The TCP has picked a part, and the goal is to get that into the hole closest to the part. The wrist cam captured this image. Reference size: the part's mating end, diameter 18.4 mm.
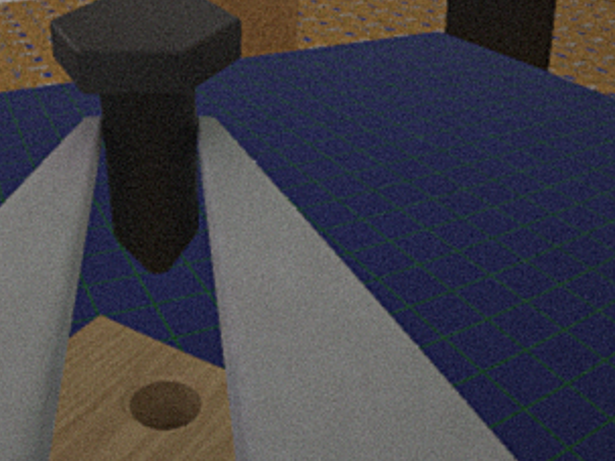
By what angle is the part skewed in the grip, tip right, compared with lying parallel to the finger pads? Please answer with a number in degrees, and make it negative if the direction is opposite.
3
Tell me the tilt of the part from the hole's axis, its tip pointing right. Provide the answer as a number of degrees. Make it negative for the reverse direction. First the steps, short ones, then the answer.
Tip at [158, 265]
50 mm back along its center line: [145, 57]
If it were straight, that would be at [148, 47]
The difference has a component of 2.7 px left
At about 5.25 px/mm, that's 2.7 / 5.25 = 0.5 mm
Its tail end leans asin(0.5 / 50) = 1° that way, so its tip points right
Answer: 1
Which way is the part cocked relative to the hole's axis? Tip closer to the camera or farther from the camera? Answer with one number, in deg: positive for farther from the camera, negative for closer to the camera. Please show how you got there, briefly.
If it were straight, the part would be seen about 56° from end-on
It's seen about 50° from end-on
Its tail end leans 56 - 50 = 6° closer to the camera, so its tip points farther from the camera
Answer: 6
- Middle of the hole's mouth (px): [165, 399]
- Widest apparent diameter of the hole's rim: 73 px
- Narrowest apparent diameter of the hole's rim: 49 px
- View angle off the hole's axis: 45 degrees
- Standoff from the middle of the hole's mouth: 43.0 mm
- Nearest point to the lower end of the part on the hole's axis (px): [158, 262]
